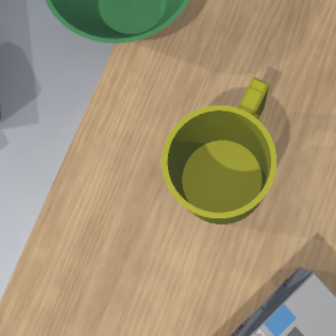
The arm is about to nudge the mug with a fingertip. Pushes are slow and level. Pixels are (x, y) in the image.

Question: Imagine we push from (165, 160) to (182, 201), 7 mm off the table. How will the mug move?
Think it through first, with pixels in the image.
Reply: In the image, it goes mostly down.
The center of mass is at (225, 164). Projected to the push's height, it's at (225, 171).
The push's line passes left of the center of mass.
Pushing down, left of the center of mass, turns it counterclockwise.
Answer: It slides, and turns counterclockwise by about 15° (seen from above).
